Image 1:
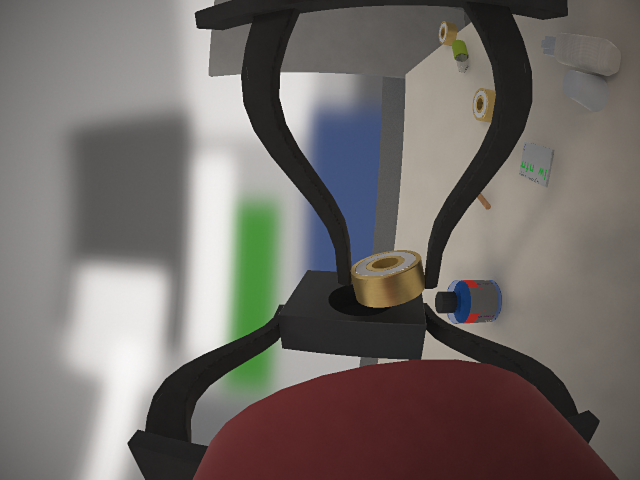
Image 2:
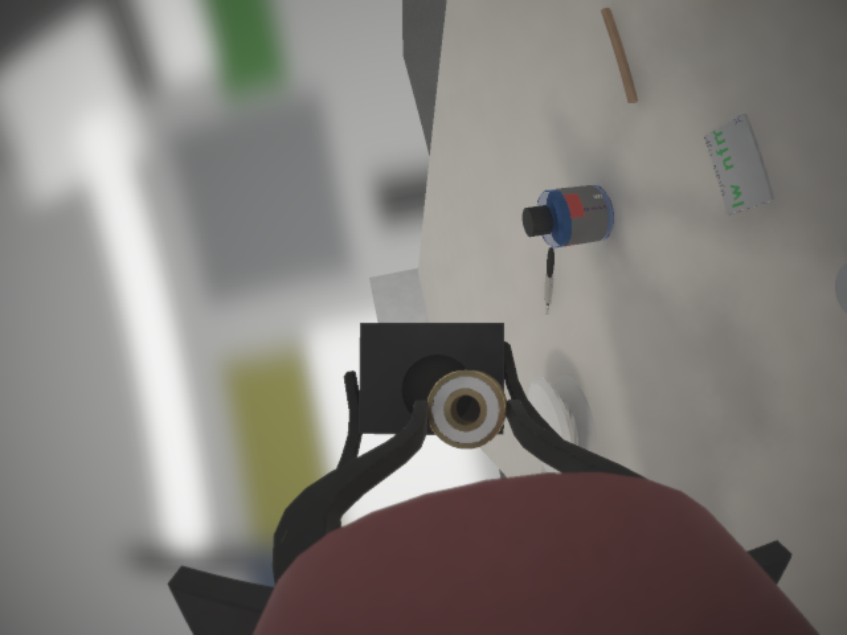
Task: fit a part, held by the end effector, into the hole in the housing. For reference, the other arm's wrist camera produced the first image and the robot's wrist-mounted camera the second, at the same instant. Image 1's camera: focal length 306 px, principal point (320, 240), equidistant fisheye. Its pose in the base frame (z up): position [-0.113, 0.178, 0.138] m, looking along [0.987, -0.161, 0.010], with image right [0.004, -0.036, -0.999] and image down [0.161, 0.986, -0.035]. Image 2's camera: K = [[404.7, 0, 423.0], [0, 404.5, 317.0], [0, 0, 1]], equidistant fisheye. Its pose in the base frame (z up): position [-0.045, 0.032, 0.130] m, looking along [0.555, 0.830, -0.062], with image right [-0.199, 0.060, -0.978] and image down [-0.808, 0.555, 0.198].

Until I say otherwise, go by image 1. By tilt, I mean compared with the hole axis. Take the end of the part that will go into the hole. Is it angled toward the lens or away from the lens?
Toward the lens

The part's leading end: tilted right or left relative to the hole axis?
Right

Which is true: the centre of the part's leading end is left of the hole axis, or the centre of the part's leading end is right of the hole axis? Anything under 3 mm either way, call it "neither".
Right

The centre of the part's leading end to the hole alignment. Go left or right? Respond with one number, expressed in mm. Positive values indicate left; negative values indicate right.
+12.1

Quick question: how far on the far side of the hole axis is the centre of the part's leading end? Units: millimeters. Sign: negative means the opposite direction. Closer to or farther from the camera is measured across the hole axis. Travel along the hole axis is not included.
-6.5

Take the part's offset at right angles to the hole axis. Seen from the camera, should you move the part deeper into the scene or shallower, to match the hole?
Deeper
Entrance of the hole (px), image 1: (361, 298)
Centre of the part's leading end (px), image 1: (390, 289)
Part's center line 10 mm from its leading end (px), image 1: (386, 266)
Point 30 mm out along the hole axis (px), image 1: (361, 232)
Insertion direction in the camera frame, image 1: [0.05, 0.95, 0.31]
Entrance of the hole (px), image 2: (437, 390)
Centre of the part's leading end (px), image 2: (470, 407)
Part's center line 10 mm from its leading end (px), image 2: (466, 409)
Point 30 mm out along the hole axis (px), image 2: (437, 397)
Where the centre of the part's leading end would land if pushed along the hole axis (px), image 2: (468, 405)
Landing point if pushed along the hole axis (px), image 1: (389, 306)

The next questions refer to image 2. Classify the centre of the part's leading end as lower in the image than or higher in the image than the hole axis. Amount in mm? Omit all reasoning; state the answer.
6.0 mm lower
